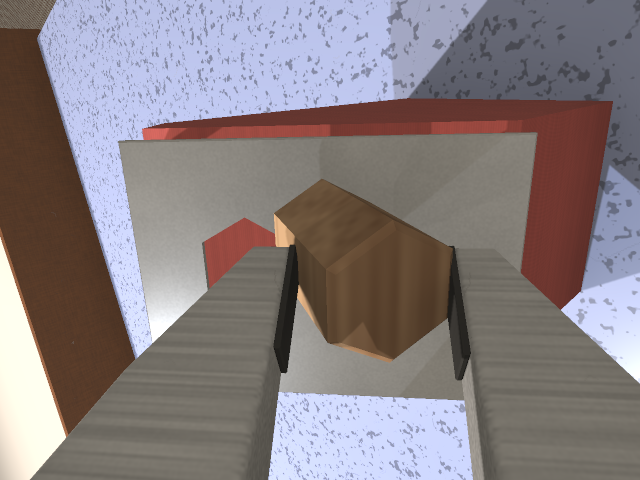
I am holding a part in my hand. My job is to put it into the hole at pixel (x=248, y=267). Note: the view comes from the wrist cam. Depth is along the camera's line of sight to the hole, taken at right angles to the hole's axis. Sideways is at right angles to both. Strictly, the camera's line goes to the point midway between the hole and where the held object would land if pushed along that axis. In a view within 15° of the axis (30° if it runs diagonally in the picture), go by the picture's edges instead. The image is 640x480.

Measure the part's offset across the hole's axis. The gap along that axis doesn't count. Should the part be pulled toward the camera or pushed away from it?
pushed
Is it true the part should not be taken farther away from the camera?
No
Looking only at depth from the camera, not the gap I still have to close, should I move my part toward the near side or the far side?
Toward the far side.
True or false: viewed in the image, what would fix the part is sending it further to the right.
False
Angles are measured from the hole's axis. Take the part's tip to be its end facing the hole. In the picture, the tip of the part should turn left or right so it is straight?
right
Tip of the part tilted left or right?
Left
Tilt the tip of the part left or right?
Right
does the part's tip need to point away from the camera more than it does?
no
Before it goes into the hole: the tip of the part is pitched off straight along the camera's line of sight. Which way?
Away from the lens
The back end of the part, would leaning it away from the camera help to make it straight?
Yes
